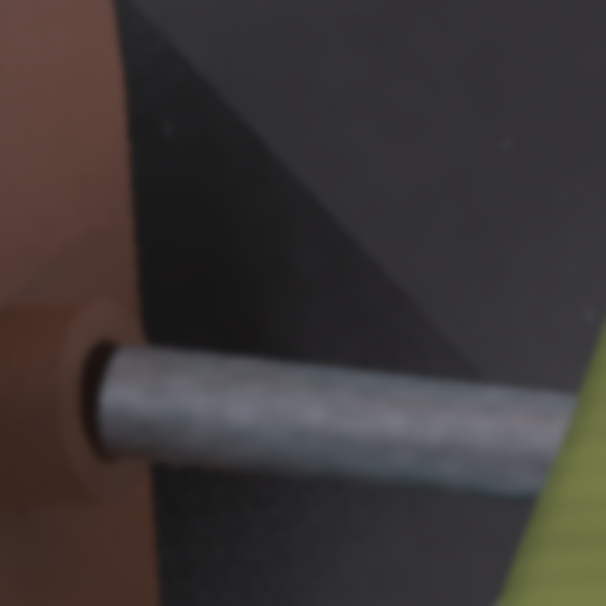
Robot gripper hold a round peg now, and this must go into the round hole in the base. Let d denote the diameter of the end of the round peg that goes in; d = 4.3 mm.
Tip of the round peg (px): (123, 400)
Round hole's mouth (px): (109, 401)
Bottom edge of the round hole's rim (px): (113, 462)
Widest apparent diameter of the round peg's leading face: 113 px
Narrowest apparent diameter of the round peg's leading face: 43 px
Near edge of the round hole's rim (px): (80, 403)
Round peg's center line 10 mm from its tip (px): (381, 429)
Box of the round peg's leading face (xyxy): [100, 345, 146, 456]
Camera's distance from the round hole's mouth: 13.8 cm
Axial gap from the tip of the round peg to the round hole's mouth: 1 mm
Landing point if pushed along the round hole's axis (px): (109, 401)
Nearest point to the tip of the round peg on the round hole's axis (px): (123, 401)
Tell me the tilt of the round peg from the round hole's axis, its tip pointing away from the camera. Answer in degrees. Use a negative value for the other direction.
-5
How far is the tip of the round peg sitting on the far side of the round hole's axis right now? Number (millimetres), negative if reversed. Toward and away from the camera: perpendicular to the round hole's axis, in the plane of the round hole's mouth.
0
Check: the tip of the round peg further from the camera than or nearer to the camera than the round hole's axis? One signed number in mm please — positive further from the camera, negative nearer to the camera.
0
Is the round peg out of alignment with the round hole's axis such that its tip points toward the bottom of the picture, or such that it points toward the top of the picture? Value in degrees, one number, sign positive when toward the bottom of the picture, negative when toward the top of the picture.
-10
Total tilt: 11°
